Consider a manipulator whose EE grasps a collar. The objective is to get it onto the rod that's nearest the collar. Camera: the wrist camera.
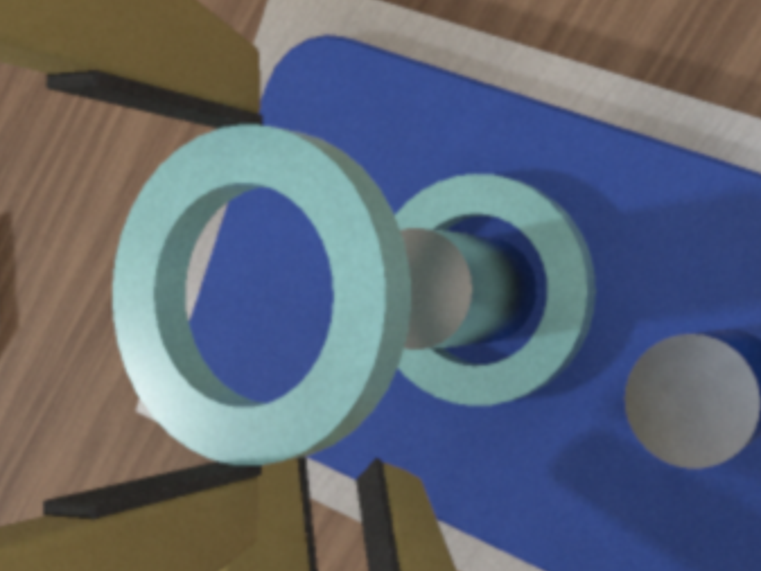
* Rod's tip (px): (414, 288)
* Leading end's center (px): (270, 294)
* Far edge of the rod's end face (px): (358, 288)
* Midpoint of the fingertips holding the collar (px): (241, 295)
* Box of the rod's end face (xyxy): [358, 227, 471, 349]
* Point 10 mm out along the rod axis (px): (384, 288)
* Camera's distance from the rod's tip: 17.4 cm
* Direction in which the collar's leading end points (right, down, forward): [0.50, 0.00, 0.87]
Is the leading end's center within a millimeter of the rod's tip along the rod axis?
No
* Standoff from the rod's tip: 39 mm
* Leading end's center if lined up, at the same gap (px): (275, 286)
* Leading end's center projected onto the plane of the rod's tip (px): (409, 295)
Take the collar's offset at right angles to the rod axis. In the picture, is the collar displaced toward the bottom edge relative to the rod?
Yes
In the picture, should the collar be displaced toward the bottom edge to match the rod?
No
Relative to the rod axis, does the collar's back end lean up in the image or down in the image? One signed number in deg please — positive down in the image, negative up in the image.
0
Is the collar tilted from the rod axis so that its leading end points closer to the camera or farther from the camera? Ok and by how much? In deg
7° closer
